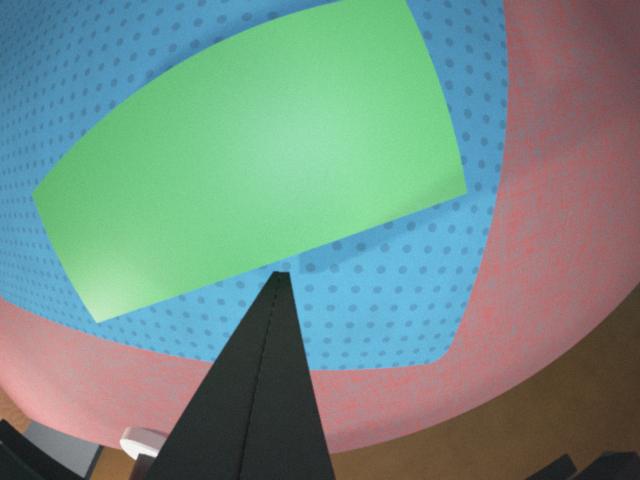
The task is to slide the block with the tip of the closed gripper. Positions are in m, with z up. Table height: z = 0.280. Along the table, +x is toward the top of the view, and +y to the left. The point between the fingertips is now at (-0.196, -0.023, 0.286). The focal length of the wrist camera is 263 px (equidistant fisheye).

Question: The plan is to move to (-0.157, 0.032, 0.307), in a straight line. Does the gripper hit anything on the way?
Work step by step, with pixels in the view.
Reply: Path of the gripper's tip: (282, 282) to (122, 211)
Height above the table: 0.006 m to 0.027 m
After 0.015 m, a finger hits the block at (217, 281).
Answer: Yes.

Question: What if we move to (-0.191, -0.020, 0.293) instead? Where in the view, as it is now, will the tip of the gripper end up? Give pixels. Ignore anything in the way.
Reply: (272, 281)
